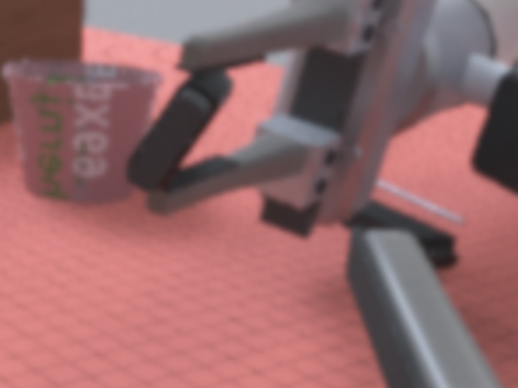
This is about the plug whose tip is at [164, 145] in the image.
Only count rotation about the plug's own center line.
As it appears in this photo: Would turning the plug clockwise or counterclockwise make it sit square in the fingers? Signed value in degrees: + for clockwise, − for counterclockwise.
-21
